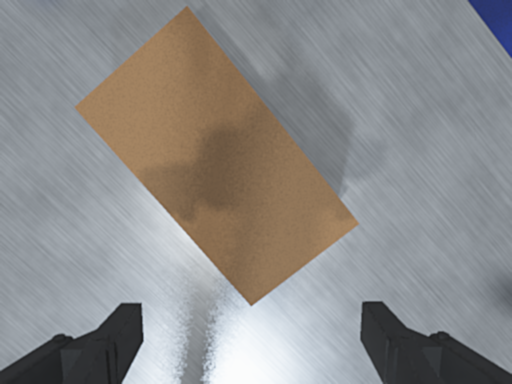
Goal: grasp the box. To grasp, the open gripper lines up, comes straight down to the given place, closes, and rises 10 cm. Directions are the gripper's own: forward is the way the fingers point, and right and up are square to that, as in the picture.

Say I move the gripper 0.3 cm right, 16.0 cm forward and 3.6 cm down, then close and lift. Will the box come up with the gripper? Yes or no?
No
